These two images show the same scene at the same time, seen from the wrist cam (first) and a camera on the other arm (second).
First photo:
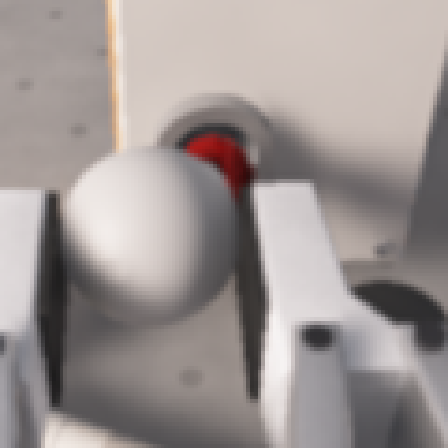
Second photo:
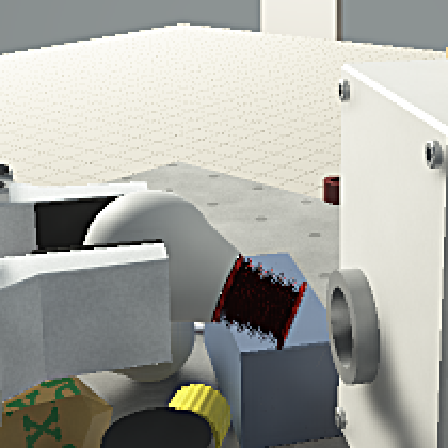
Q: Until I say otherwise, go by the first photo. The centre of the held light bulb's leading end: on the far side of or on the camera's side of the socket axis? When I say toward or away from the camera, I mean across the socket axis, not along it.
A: camera's side

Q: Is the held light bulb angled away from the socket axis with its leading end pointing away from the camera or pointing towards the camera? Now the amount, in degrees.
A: 24° away

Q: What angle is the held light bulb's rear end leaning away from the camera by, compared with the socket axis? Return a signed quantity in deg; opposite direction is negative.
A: -24

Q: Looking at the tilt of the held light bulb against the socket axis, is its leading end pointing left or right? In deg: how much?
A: 20° right

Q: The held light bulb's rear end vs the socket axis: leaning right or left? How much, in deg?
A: 20° left
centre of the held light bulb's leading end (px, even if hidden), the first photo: (217, 175)
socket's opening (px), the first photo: (213, 157)
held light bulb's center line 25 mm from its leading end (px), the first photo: (173, 215)
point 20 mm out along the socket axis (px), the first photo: (220, 219)
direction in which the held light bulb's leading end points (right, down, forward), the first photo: [0.38, -0.35, 0.85]
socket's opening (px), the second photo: (341, 326)
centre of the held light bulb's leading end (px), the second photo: (295, 316)
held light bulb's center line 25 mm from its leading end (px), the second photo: (194, 274)
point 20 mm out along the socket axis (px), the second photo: (256, 336)
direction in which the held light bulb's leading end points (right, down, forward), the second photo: [0.93, 0.37, -0.08]
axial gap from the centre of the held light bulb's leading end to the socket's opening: 11.0 mm
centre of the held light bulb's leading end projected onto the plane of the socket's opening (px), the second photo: (341, 311)
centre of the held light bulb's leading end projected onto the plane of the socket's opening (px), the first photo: (214, 142)

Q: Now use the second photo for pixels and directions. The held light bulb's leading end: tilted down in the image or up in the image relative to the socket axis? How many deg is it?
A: 28° down
